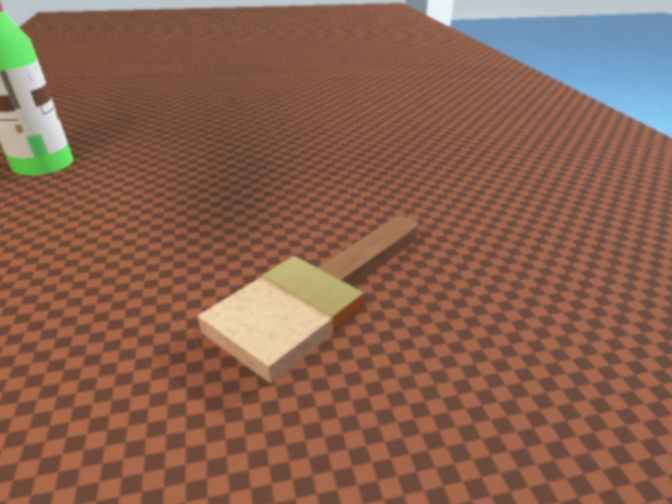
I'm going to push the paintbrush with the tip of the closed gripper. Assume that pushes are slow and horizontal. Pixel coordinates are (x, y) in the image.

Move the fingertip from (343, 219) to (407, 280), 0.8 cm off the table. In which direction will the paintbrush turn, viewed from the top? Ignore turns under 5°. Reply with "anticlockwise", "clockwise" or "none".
clockwise
